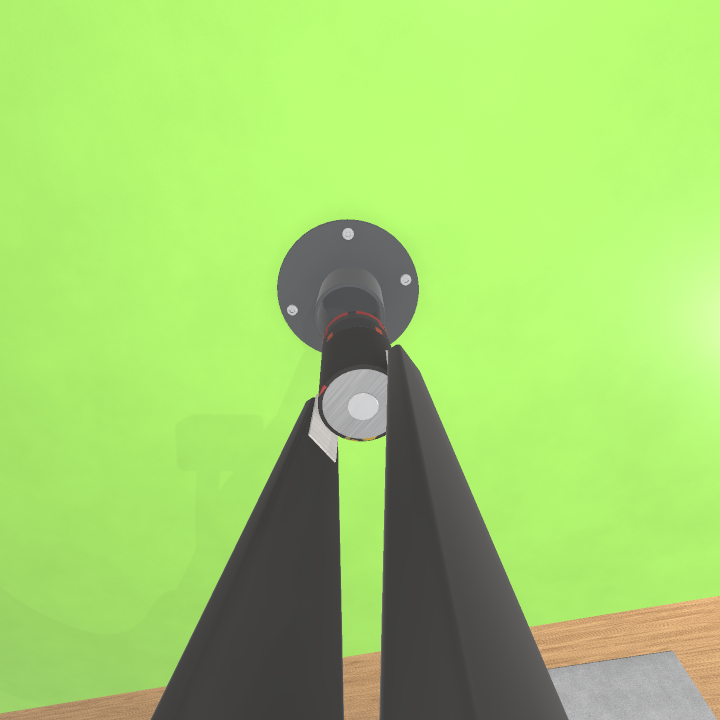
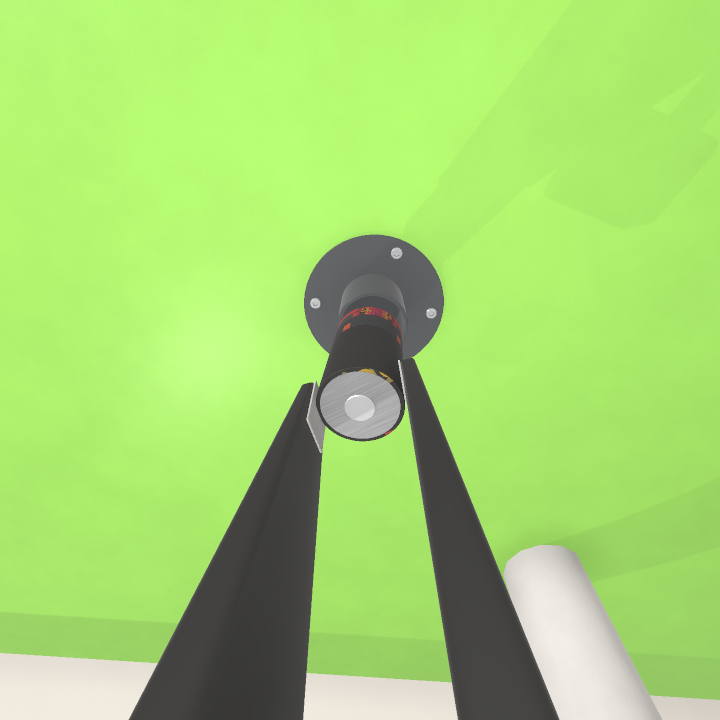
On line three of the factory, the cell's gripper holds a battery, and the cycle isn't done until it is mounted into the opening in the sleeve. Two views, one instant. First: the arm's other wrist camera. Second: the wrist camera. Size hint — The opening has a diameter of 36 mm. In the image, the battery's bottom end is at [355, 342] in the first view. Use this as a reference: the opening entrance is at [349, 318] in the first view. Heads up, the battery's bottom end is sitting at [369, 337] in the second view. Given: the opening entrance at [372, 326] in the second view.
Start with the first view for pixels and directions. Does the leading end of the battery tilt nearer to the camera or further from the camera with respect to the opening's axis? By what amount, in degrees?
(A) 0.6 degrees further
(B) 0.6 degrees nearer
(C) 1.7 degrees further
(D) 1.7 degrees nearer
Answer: C

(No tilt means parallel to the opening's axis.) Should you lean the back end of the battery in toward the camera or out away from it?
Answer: away

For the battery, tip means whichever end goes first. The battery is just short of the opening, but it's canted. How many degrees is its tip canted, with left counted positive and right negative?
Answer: +2.7°

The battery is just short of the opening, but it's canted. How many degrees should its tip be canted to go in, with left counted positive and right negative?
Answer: -2.7°

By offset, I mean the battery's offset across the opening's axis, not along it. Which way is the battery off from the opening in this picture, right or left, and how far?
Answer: Right, 3.5 mm

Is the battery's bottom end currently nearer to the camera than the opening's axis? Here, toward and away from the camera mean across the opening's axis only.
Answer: No

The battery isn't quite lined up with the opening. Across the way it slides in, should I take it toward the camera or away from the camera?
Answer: toward
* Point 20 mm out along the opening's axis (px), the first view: [348, 332]
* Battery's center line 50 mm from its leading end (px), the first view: [361, 390]
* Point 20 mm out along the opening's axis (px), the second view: [372, 341]
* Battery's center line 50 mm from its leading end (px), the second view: [362, 390]
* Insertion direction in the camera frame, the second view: [0.03, -0.47, 0.88]
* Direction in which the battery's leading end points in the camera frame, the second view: [0.09, -0.47, 0.88]
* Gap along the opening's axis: 24.8 mm
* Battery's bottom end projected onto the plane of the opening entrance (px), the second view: [369, 319]
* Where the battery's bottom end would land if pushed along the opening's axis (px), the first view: [355, 323]

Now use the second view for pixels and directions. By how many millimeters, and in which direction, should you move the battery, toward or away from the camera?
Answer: 4.4 mm away from the camera

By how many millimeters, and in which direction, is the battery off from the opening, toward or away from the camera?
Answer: 4.4 mm toward the camera
